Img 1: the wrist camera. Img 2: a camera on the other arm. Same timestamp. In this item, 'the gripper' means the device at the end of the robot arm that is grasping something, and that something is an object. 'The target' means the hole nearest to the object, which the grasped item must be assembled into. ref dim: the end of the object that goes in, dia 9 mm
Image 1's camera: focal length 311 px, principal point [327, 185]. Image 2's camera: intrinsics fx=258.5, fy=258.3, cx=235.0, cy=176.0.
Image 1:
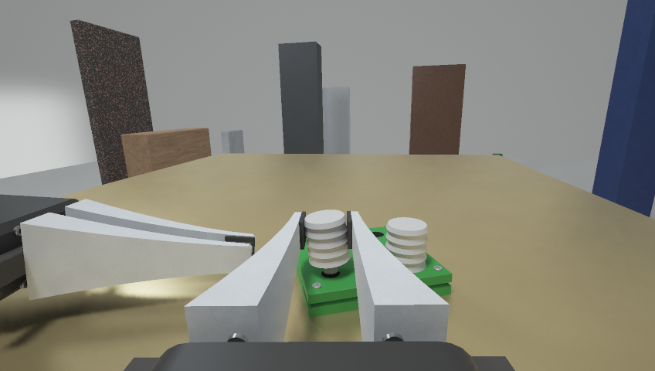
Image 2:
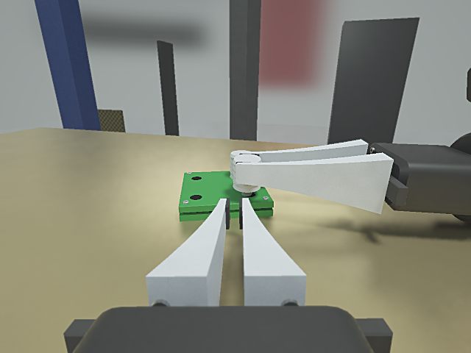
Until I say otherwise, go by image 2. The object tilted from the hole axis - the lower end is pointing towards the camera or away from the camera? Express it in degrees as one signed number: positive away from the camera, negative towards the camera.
5.5
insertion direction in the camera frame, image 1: [0.02, 0.97, 0.24]
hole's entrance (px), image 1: [330, 273]
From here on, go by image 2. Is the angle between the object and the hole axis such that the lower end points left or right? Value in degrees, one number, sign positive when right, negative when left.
0.0
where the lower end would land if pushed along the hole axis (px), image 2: [246, 194]
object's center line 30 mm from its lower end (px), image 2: [247, 161]
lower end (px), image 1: [331, 270]
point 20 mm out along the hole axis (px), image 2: [249, 172]
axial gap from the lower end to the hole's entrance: 0.6 mm
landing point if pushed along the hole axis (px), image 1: [331, 271]
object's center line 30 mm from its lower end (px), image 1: [324, 219]
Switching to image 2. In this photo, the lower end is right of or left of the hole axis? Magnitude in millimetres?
left, 2.3 mm
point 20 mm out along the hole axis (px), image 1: [330, 239]
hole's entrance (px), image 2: [249, 194]
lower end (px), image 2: [246, 193]
